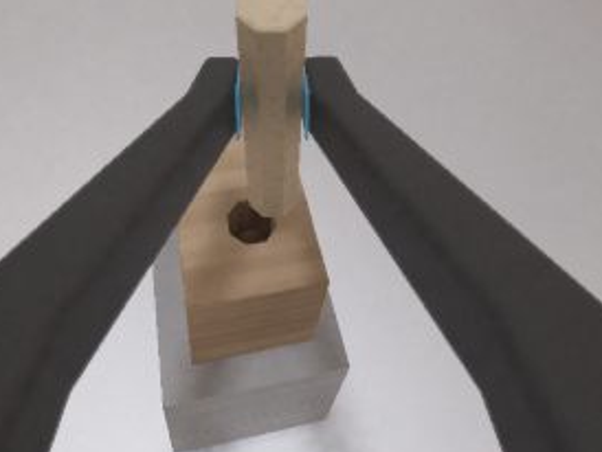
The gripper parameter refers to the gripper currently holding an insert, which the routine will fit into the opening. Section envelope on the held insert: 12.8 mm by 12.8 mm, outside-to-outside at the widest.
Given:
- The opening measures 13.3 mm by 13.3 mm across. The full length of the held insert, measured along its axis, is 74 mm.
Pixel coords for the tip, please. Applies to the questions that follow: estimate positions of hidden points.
(272, 195)
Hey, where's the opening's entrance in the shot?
(251, 221)
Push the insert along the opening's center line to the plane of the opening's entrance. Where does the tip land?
(270, 213)
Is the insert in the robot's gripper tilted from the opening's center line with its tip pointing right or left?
Right
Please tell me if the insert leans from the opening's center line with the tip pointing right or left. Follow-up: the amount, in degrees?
Right, 3 degrees
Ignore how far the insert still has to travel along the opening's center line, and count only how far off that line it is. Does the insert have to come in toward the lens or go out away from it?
in
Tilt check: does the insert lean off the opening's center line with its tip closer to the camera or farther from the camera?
Farther
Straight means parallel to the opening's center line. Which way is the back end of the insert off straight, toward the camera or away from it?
Toward the camera, by 4°.
